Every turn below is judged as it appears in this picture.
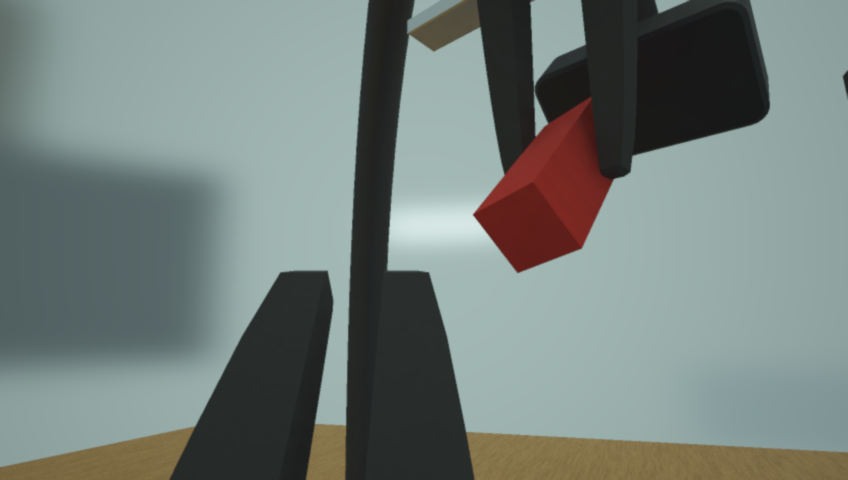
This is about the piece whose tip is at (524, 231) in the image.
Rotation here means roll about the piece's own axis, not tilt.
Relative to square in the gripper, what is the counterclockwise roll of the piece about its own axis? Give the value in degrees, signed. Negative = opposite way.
+13
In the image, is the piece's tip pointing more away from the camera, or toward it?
Toward
